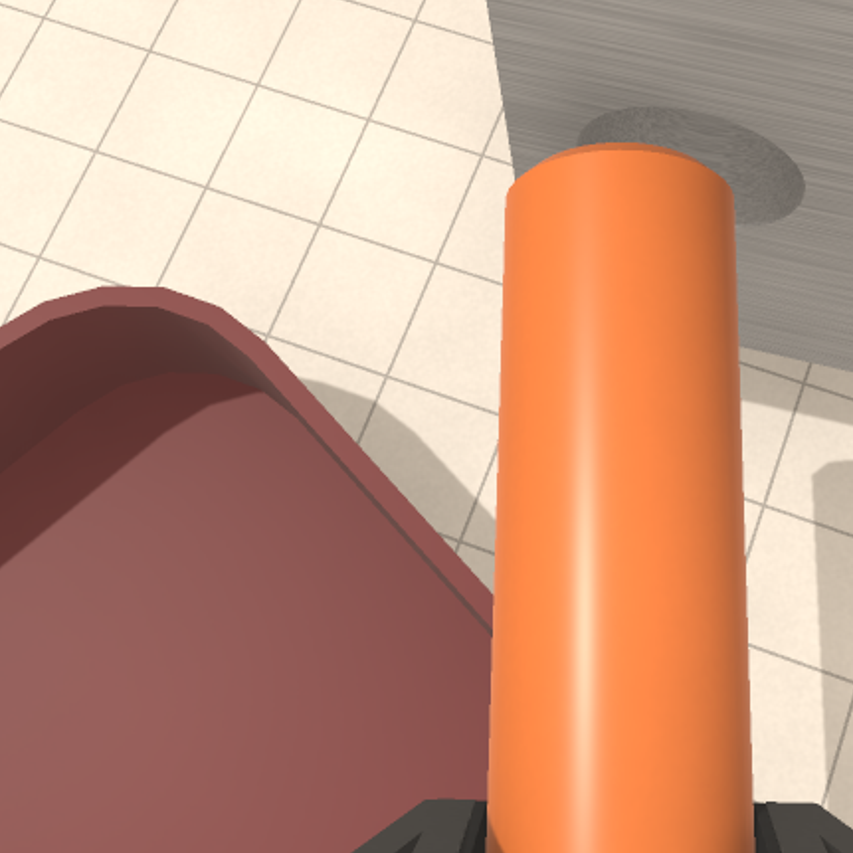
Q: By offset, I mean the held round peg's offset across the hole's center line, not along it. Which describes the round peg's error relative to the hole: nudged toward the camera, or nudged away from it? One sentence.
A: It's nudged toward the camera.

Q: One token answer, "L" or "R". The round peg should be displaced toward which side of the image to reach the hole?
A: R

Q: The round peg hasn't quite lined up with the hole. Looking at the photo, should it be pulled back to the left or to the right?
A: It should be pulled back to the right.

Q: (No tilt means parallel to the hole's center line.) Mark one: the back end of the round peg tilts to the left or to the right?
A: right

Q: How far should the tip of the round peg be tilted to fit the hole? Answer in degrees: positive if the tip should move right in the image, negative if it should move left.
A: +14°
